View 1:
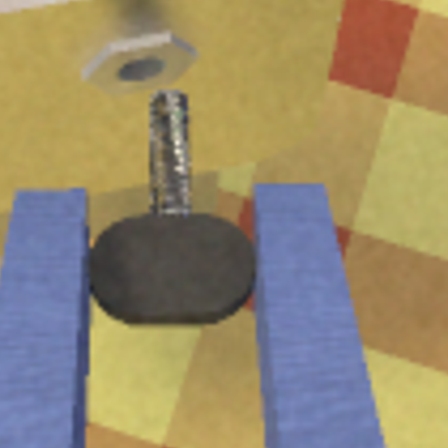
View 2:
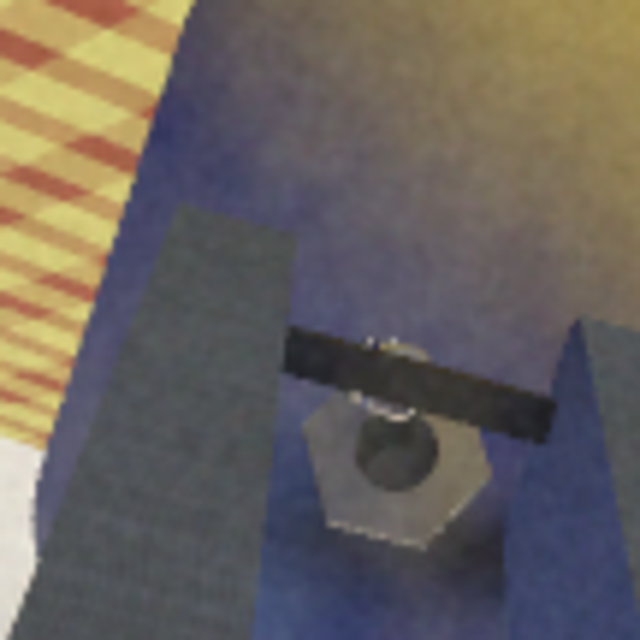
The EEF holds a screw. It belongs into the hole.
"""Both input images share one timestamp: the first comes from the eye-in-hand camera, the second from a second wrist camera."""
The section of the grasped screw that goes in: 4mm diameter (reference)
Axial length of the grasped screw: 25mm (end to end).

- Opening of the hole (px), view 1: (141, 70)
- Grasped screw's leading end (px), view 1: (168, 100)
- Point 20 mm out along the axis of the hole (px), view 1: (186, 263)
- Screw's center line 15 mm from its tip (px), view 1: (171, 229)
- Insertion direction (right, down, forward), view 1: [-0.22, -0.86, 0.46]
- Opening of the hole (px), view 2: (396, 449)
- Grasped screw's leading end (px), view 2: (373, 373)
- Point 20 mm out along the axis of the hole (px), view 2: (386, 362)
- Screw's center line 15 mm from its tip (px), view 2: (400, 380)
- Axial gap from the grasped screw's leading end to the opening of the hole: 2 mm
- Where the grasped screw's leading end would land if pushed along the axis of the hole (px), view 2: (374, 382)
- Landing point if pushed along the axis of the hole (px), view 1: (164, 80)
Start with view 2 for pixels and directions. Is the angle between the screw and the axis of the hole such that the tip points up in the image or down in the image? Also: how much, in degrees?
16 degrees up
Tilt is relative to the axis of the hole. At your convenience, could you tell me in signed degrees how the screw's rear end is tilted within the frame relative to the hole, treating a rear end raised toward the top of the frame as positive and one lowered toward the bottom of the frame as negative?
-16°
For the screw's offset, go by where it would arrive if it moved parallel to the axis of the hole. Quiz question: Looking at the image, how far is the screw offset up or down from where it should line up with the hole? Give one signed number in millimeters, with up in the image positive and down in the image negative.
+4 mm
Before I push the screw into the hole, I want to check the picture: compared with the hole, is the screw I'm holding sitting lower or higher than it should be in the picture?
higher
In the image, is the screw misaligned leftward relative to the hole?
Yes
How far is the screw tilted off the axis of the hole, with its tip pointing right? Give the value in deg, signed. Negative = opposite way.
-7
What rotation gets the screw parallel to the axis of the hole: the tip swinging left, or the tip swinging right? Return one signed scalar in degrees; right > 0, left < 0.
7
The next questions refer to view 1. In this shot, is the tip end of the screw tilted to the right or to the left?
It's tilted to the right.
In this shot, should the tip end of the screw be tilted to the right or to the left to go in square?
It should be tilted to the left.
